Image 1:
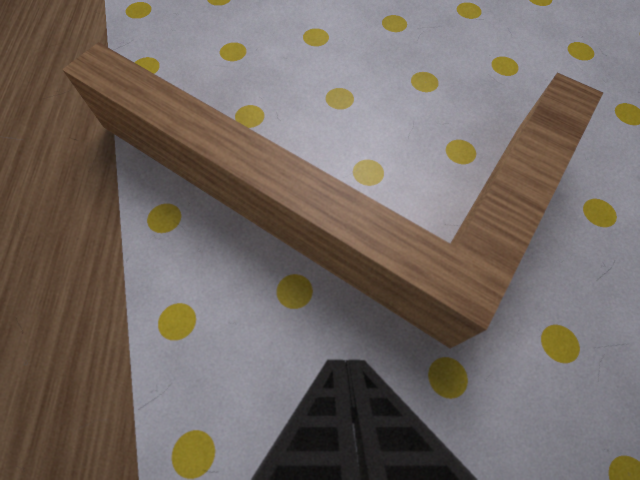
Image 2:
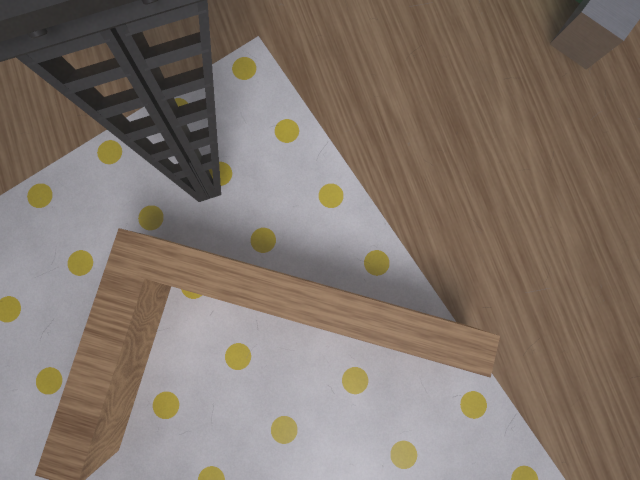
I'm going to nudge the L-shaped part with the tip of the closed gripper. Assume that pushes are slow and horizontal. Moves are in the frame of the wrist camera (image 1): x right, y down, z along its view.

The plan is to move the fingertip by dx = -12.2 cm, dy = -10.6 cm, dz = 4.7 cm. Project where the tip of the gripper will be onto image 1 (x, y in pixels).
(52, 82)

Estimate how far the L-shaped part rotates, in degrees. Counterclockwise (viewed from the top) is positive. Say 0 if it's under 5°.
0
